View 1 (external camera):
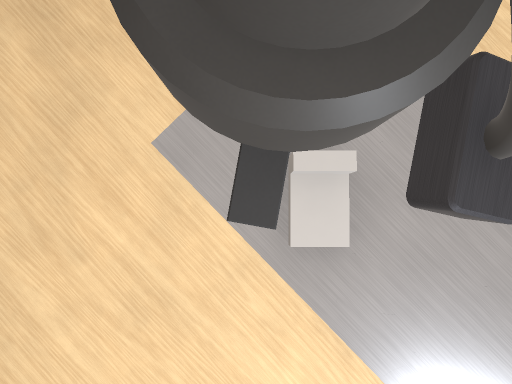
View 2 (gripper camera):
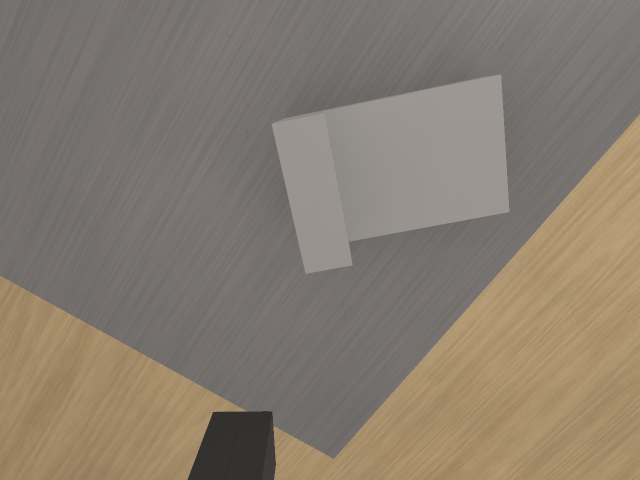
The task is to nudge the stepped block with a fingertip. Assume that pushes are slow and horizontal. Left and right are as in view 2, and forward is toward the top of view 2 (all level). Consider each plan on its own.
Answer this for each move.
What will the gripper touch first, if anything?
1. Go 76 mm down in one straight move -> Nothing
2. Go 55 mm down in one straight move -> Nothing
